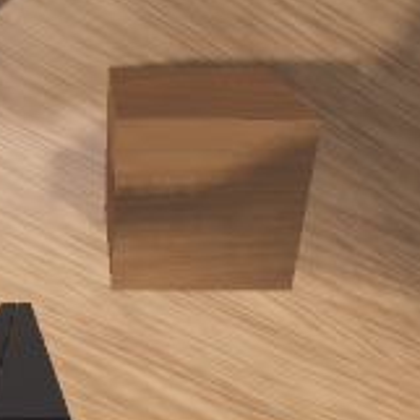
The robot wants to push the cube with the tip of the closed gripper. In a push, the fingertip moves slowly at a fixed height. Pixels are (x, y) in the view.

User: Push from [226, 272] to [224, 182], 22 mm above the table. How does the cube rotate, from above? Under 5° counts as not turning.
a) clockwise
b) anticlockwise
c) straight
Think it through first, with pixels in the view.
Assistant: In the view, it goes mostly up.
The center of mass is at [194, 172]. Projected to the push's height, it's at [190, 163].
The push's line passes right of the center of mass.
Pushing up, right of the center of mass, turns it counterclockwise.
Answer: b
